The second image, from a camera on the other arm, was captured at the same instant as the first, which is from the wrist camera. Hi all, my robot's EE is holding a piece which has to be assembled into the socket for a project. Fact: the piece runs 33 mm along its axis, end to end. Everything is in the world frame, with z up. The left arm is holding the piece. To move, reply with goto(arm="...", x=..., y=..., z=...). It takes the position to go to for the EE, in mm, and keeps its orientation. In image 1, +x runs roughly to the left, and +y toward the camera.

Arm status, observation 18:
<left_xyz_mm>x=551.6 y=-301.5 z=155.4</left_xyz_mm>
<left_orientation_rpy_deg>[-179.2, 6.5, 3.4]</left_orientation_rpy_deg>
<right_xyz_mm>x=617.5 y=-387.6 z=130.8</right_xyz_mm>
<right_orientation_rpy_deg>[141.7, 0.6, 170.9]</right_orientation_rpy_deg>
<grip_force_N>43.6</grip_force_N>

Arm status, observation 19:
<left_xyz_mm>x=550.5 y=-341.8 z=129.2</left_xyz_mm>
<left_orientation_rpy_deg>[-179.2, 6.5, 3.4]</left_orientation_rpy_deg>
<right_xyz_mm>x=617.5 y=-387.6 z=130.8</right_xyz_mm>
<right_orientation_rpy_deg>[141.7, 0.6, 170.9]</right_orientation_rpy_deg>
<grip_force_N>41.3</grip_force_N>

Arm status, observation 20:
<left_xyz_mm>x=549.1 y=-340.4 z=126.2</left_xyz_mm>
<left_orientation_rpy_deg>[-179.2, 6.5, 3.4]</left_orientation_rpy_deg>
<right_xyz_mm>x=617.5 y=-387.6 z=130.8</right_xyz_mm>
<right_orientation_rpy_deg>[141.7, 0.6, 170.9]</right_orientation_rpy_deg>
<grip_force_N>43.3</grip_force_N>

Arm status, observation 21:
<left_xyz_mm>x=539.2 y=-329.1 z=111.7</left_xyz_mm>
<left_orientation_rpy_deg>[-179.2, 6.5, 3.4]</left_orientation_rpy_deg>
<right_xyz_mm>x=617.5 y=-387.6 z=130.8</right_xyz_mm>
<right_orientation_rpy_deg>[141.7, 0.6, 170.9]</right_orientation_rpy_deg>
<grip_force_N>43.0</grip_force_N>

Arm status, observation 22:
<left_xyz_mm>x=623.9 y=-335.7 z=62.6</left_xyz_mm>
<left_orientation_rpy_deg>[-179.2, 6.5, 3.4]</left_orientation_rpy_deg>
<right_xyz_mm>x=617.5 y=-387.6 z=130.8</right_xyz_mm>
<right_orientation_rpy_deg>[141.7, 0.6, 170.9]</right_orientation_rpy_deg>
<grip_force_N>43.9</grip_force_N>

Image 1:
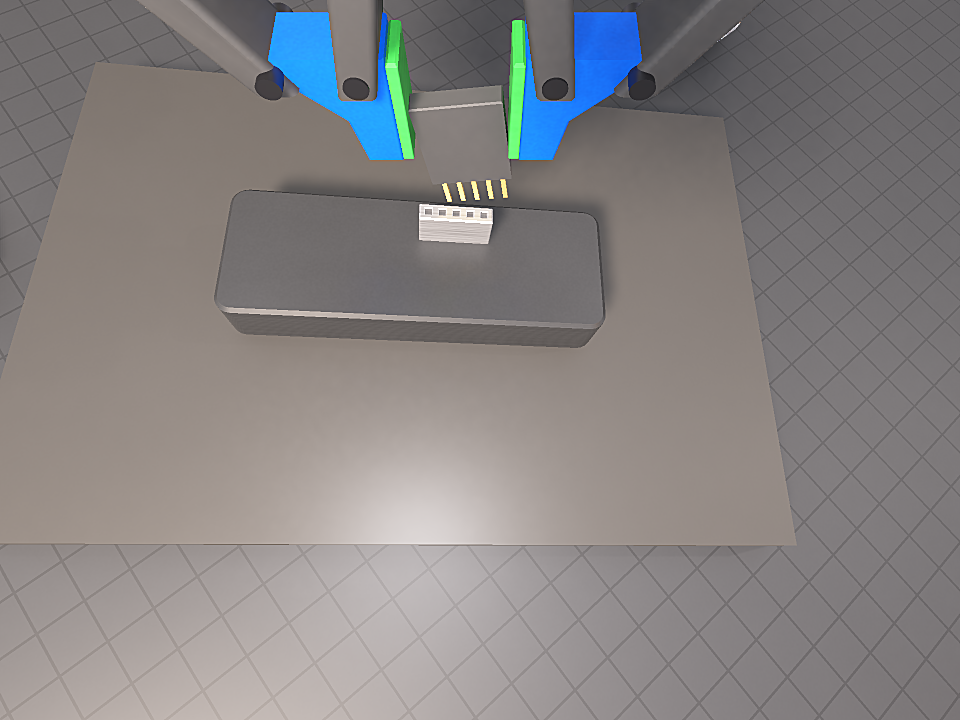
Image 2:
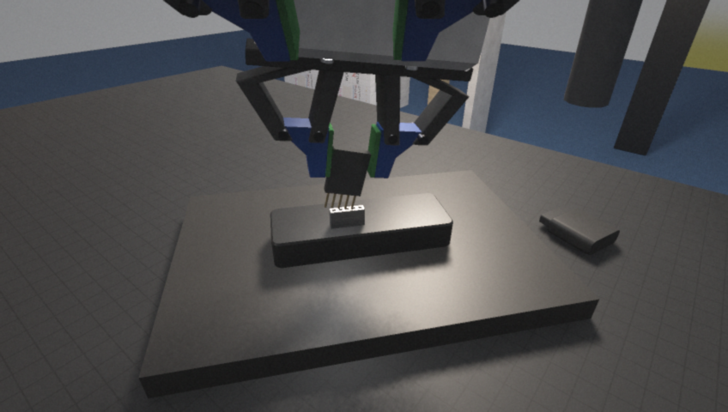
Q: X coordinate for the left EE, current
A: 623.9 mm
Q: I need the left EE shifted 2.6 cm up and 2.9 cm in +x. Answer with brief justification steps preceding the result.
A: Now at x=623.9 y=-335.7 z=62.6
Move by x=29.0 y=0.0 z=26.0
x: 623.9 + 29.0 = 652.9
y: -335.7 + 0.0 = -335.7
z: 62.6 + 26.0 = 88.6
=> goto(arm="left", x=652.9, y=-335.7, z=88.6)
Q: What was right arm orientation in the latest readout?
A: [141.7, 0.6, 170.9]
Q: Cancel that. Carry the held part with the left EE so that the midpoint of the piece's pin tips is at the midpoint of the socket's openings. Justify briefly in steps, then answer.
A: Now at x=623.9 y=-335.7 z=62.6
Move by x=4.8 y=3.3 z=-2.8
x: 623.9 + 4.8 = 628.7
y: -335.7 + 3.3 = -332.4
z: 62.6 - 2.8 = 59.8
=> goto(arm="left", x=628.7, y=-332.4, z=59.8)
